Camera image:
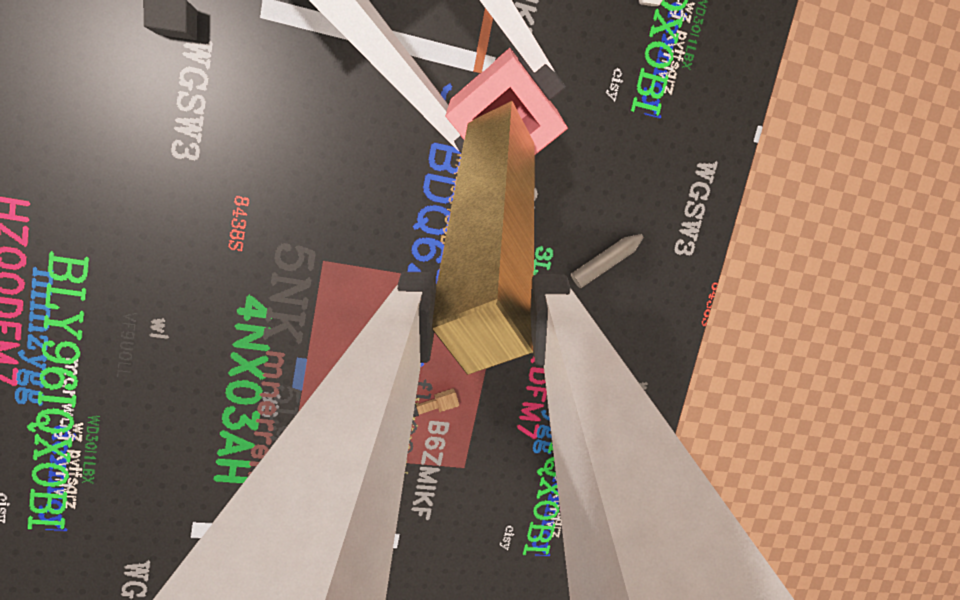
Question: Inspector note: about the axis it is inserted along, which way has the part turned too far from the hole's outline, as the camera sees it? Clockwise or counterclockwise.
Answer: clockwise

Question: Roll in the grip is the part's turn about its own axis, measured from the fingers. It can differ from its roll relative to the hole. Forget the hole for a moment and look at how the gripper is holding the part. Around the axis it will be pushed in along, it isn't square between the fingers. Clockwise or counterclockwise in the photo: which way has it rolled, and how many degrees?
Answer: counterclockwise, 30 degrees

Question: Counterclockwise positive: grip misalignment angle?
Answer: +30°

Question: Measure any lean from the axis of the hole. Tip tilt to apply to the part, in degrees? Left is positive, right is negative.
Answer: +3°

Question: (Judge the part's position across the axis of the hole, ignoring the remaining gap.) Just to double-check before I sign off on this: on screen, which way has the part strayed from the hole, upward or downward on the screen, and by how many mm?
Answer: Downward, 1.4 mm

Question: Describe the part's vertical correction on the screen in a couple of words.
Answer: Move it up

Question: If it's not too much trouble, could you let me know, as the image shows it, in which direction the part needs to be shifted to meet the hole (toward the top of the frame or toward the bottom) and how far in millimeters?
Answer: Toward the top of the frame, 1.4 mm

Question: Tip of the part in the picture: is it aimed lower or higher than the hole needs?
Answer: higher

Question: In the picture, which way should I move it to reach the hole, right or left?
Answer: right

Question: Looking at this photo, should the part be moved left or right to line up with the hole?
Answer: It should be moved right.

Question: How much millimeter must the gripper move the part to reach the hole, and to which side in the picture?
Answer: 1.9 mm to the right
